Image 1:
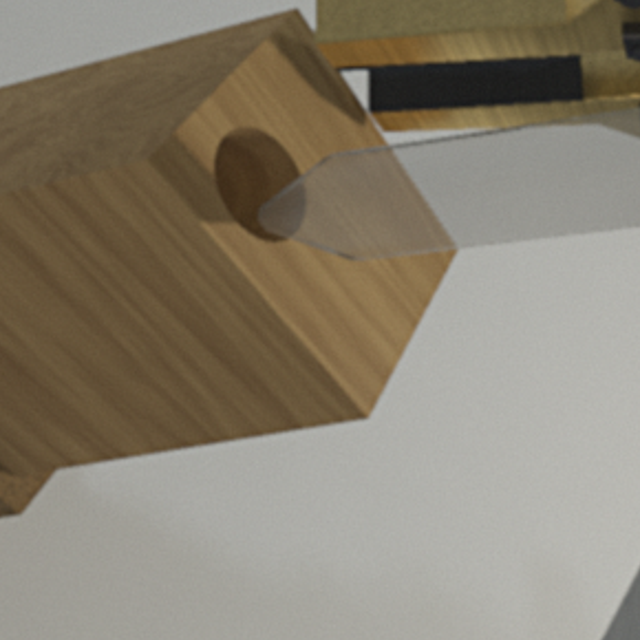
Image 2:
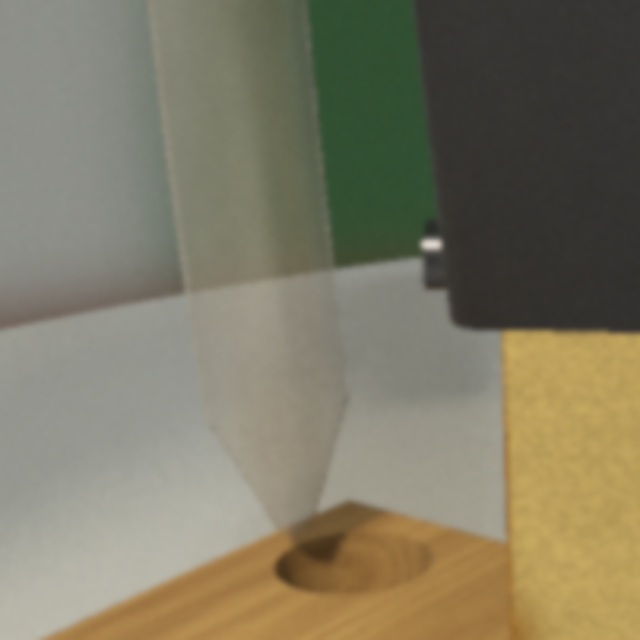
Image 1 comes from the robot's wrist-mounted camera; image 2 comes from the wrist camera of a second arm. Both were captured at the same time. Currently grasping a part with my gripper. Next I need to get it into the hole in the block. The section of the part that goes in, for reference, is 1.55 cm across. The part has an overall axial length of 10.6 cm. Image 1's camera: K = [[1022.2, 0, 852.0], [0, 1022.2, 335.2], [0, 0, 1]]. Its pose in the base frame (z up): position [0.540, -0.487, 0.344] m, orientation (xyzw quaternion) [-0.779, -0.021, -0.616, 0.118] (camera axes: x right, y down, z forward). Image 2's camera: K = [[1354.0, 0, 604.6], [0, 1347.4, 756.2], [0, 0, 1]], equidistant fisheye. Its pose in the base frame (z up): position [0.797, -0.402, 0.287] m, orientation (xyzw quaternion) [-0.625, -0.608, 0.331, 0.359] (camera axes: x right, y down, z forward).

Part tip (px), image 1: [268, 218]
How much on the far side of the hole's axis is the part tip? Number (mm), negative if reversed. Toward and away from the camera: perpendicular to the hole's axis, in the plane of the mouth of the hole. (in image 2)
3
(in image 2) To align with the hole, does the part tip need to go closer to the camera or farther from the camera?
Closer
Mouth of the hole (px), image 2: [353, 561]
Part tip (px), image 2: [295, 527]
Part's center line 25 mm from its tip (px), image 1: [417, 198]
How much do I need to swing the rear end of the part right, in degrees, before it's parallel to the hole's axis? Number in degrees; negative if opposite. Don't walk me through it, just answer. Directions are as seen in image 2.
4
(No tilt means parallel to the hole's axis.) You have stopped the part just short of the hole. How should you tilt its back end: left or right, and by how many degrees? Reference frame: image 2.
Right, 4°
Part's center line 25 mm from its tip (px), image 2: [263, 307]
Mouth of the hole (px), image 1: [262, 184]
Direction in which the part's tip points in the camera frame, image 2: [0.05, 0.85, 0.52]
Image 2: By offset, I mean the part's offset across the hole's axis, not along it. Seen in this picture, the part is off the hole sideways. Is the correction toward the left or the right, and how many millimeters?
Toward the right, 6 mm
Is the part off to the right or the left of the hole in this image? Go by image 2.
The left
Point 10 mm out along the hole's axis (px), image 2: [348, 475]
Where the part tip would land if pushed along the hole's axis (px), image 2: [297, 554]
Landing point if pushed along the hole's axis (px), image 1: [250, 222]
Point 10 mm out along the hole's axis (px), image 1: [319, 172]
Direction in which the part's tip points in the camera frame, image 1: [-0.97, 0.09, 0.23]
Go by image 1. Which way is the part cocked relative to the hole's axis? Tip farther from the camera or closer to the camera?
Farther
